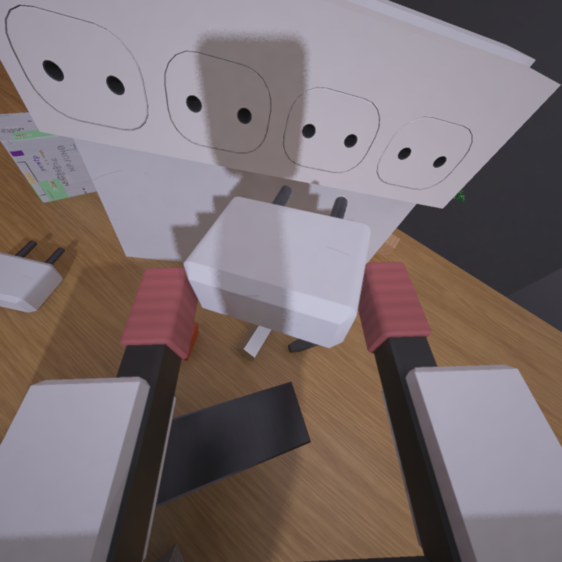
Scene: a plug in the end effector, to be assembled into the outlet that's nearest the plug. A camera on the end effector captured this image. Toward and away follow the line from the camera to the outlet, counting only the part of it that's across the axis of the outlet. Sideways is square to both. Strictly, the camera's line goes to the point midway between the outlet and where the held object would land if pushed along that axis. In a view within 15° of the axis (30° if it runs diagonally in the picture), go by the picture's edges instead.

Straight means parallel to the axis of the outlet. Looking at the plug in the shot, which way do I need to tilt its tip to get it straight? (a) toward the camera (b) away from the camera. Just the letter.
a

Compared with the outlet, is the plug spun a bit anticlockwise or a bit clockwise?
anticlockwise

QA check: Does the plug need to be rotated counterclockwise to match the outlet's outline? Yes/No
No

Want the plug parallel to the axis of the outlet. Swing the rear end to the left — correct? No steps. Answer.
No

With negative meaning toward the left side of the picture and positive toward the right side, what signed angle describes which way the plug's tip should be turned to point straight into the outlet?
-18°

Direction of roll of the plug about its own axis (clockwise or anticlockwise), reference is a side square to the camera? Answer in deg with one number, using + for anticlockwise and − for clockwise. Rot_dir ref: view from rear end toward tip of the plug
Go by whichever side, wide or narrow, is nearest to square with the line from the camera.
14
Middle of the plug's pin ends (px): (313, 196)
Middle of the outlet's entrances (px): (330, 136)
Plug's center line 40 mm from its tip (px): (272, 287)
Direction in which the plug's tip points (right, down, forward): [0.32, -0.76, 0.57]
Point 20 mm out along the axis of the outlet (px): (337, 162)
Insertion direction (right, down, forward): [-0.03, -0.83, 0.56]
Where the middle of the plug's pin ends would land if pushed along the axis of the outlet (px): (303, 138)
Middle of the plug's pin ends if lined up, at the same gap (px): (347, 193)
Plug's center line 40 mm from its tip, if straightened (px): (330, 299)
